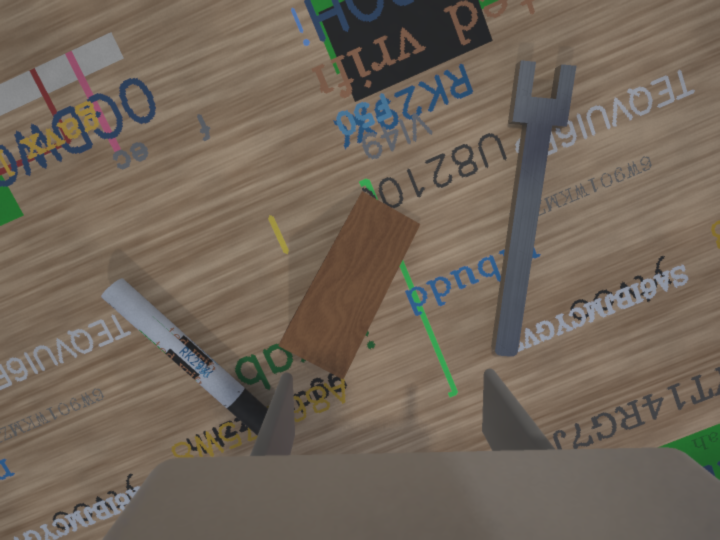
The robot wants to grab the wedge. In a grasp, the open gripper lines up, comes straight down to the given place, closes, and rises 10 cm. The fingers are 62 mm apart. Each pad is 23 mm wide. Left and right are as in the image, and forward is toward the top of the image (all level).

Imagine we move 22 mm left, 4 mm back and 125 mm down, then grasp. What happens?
It's held firmly, and lifts cleanly.
